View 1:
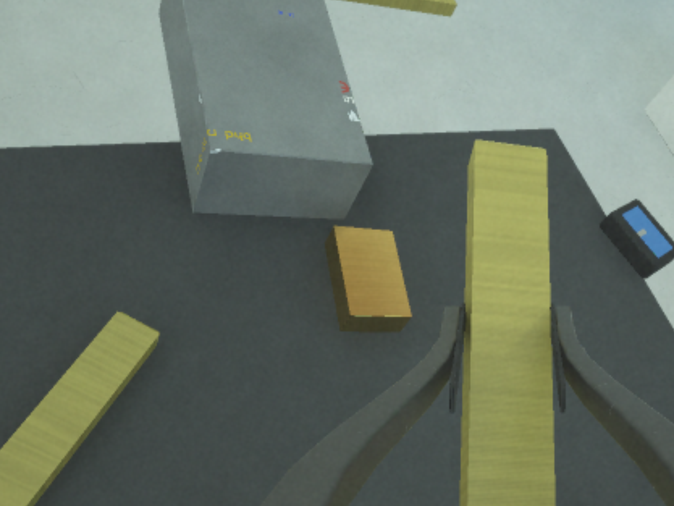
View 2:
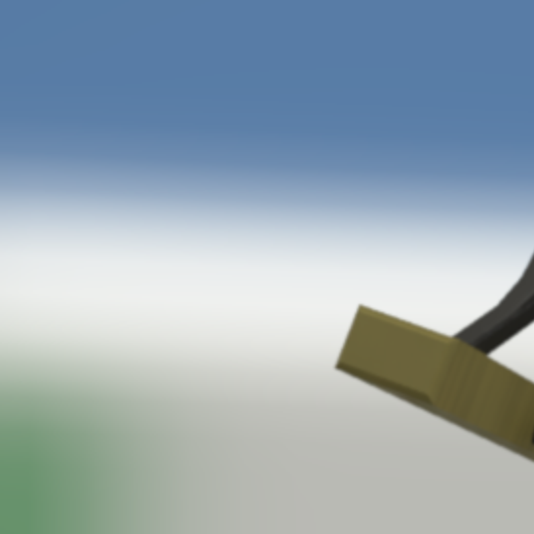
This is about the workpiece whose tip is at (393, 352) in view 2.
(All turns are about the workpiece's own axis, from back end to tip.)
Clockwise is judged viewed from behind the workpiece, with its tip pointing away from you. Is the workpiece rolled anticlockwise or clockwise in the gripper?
clockwise
